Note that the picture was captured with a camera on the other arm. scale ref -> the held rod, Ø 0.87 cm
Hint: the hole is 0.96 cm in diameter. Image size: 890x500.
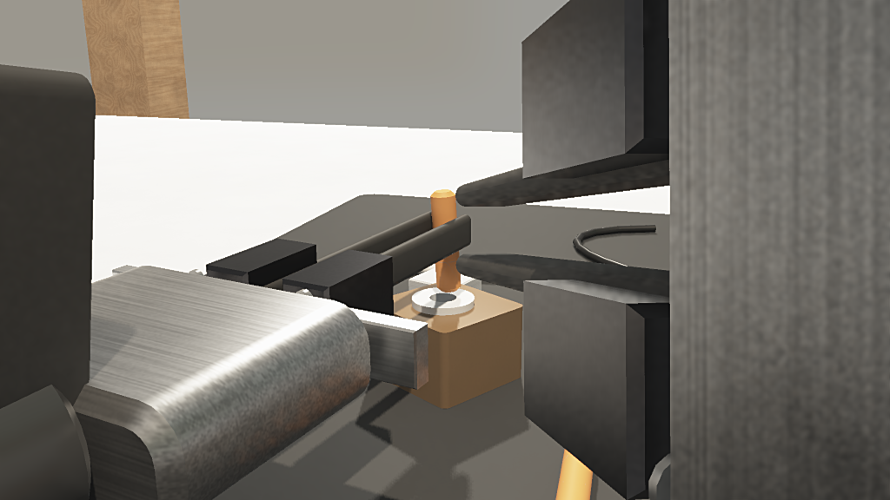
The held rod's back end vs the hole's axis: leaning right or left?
Left
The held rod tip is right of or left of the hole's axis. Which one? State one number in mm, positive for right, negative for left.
2.2
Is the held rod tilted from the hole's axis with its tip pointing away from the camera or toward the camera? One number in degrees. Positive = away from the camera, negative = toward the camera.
-1
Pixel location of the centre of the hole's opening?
(443, 297)
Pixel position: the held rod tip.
(449, 290)
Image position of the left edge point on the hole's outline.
(429, 297)
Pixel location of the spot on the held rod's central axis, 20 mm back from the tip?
(445, 235)
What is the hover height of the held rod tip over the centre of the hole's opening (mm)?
1.9 mm
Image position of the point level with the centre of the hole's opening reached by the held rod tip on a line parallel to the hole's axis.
(449, 295)
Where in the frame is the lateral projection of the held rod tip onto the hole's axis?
(443, 292)
